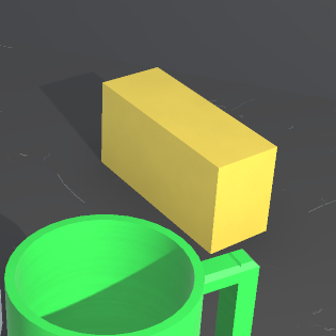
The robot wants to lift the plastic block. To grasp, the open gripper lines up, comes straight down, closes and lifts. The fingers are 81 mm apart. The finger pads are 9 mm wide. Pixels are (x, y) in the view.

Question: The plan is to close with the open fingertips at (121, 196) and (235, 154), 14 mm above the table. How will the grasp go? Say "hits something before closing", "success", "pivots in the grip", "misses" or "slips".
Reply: success
